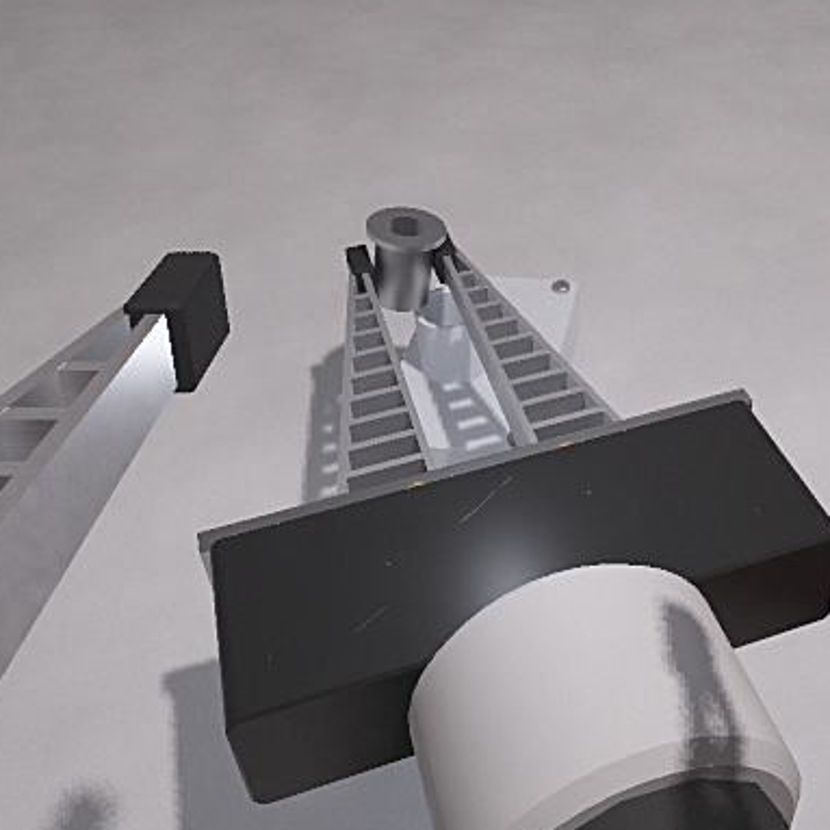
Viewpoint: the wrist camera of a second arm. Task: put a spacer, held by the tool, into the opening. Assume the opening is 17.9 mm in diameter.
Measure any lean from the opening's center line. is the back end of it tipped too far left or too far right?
right
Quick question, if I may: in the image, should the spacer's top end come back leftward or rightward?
It should come back 11° leftward.
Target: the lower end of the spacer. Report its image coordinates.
(400, 295)
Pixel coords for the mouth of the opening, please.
(449, 306)
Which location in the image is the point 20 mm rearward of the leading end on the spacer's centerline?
(405, 239)
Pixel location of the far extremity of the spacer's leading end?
(398, 280)
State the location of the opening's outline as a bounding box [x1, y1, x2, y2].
[420, 290, 477, 324]
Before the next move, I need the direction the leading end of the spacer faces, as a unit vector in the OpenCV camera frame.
[-0.15, 0.85, 0.51]
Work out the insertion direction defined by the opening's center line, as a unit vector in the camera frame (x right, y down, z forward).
[0.04, 0.82, 0.57]
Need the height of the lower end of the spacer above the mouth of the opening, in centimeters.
0.7 cm
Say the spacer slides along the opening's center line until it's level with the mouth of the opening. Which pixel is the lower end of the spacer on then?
(403, 313)
